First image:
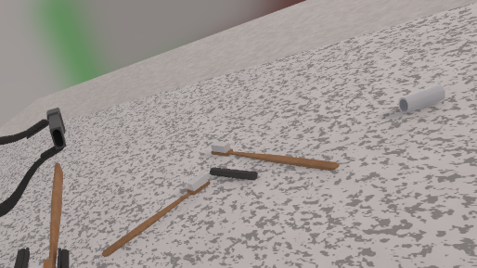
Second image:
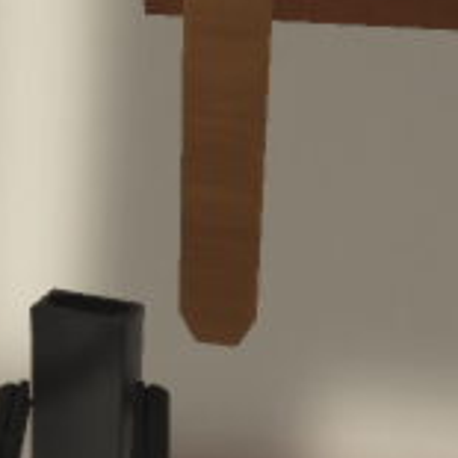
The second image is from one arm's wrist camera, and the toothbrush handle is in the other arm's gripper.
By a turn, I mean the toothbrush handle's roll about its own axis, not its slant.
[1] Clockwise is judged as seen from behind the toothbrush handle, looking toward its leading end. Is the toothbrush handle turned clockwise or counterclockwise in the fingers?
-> counterclockwise
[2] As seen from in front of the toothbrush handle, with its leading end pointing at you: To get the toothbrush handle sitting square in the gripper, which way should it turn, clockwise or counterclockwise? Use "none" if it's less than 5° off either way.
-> counterclockwise
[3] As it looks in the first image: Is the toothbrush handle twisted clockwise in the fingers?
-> no
